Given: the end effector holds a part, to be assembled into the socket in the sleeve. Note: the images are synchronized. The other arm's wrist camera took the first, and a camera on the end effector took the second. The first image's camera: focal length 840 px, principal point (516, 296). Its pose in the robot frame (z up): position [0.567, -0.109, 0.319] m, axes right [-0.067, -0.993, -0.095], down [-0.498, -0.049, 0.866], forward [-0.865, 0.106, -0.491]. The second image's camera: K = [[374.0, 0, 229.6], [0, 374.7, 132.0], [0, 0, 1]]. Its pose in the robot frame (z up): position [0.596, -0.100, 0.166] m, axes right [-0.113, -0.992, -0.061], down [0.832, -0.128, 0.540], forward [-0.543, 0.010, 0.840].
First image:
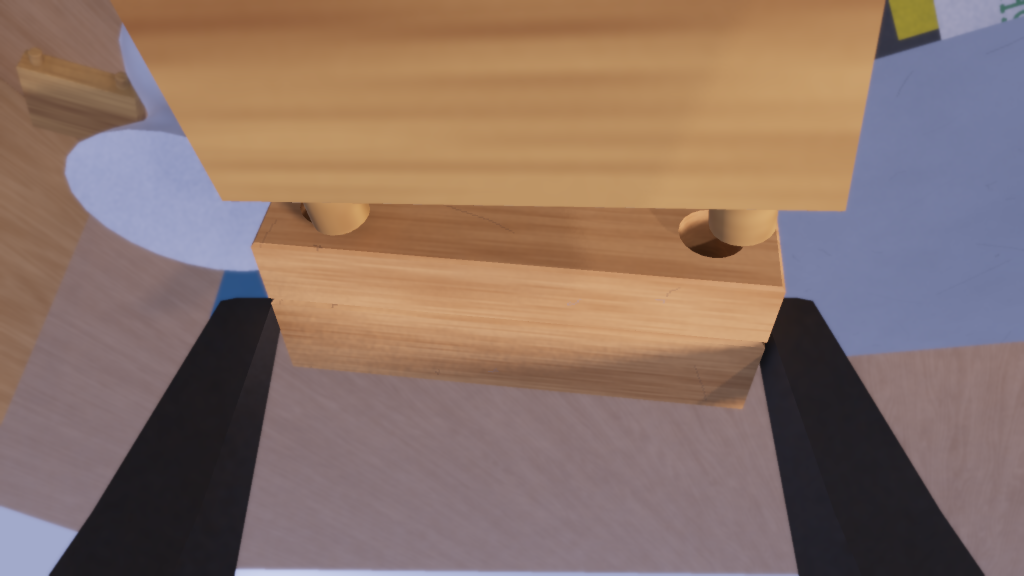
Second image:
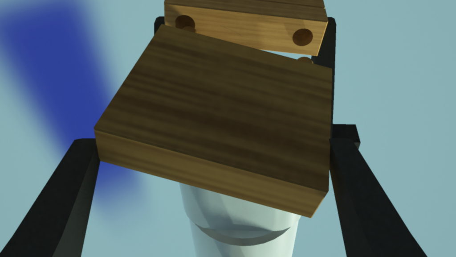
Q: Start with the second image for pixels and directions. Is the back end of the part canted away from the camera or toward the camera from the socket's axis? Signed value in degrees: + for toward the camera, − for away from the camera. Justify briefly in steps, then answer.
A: Leading end at (247, 48)
50 mm back along its center line: (216, 144)
If it were straight, that would be at (242, 148)
The difference has a component of 1.7 px toward the camera
At about 2.32 px/mm, that's 1.7 / 2.32 = 0.7 mm
Its back end leans asin(0.7 / 50) = 1° that way, so its leading end points away from the camera
=> +1
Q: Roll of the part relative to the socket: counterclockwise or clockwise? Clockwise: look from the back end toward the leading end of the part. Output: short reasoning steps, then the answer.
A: Across its leading end, its midline runs from (182, 31) to (312, 65)
Matched to the socket, that would run from (181, 35) to (314, 61)
So it's rolled about 4° clockwise
=> clockwise
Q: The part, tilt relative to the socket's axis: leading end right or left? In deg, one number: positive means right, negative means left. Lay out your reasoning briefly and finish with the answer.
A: Leading end at (247, 48)
50 mm back along its center line: (216, 144)
If it were straight, that would be at (242, 148)
The difference has a component of 26.2 px left
At about 3.5 px/mm, that's 26.2 / 3.5 = 7.5 mm
Its back end leans asin(7.5 / 50) = 9° that way, so its leading end points right
=> +9
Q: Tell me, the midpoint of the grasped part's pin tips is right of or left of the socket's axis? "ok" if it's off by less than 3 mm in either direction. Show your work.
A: Leading end at (247, 48), socket at (244, 30)
Gap along the axis ≈ 4.2 mm
Pushed straight in, it lands at (247, 42)
Its miss has a component of 3.8 px right
Scale that way ≈ 2.63 px/mm
Offset = 3.8 / 2.63 = 1.4 mm
=> ok
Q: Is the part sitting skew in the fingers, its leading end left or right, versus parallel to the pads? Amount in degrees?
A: right, 13°
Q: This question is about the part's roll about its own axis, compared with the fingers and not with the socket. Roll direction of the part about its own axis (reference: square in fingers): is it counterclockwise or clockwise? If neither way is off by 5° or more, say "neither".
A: clockwise
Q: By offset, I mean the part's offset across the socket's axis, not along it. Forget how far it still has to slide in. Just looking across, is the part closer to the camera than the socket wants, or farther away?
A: farther away
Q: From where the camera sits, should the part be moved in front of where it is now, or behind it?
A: in front
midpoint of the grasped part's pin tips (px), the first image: (531, 222)
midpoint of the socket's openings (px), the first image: (519, 218)
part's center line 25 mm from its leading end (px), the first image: (490, 15)
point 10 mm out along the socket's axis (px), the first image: (519, 151)
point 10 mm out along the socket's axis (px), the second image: (243, 46)
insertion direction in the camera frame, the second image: [0.06, -0.72, 0.69]
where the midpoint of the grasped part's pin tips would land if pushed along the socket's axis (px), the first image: (530, 248)
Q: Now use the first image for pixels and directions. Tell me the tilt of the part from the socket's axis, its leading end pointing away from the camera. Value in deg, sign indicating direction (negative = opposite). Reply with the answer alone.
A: -1
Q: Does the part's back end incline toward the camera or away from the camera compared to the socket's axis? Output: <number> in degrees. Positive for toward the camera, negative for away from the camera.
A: -1
